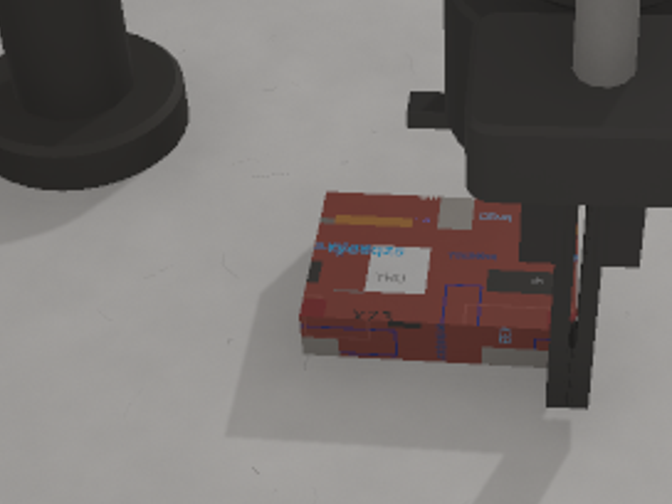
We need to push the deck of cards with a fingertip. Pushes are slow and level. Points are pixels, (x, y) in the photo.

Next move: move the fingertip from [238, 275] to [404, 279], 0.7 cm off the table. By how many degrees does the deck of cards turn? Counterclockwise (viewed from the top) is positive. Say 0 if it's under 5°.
0

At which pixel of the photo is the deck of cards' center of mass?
[444, 276]

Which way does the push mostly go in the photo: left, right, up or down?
right
